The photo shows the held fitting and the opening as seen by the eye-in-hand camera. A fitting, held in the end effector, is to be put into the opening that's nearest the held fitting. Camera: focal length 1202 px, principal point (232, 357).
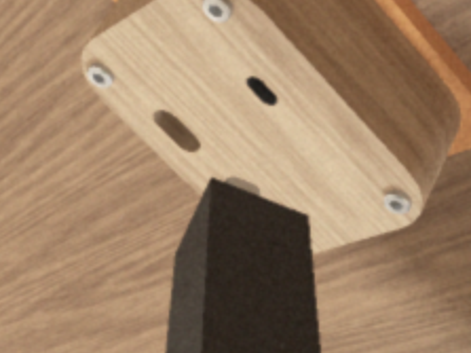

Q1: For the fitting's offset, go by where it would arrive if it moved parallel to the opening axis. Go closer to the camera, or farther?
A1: Farther.
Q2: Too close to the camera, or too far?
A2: Too close.
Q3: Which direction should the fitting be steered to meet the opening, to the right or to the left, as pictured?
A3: It should be steered to the left.
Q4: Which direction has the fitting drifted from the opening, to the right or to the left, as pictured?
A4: It has drifted to the right.
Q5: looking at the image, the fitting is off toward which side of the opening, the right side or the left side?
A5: the right side
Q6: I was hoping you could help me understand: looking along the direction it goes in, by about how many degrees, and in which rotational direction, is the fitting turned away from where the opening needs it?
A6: 24.9° counterclockwise
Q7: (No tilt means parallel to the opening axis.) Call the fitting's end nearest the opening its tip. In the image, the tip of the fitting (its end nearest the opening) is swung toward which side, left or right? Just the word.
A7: left
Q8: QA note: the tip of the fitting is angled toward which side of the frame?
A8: Left
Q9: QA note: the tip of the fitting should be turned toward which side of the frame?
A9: Right
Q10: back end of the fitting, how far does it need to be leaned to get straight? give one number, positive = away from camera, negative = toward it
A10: +32.0°
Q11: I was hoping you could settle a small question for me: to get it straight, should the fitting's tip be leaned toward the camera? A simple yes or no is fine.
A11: Yes
